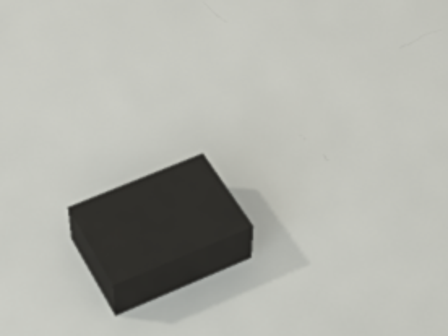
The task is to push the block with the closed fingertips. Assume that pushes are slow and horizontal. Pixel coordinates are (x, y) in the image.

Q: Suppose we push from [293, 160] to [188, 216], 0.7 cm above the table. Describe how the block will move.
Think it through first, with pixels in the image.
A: In the image, it goes mostly left.
The center of mass is at [160, 232].
The push's line passes through the center of mass.
Pushing left, through the center of mass, slides it with almost no turn.
Answer: It slides along with almost no turn.
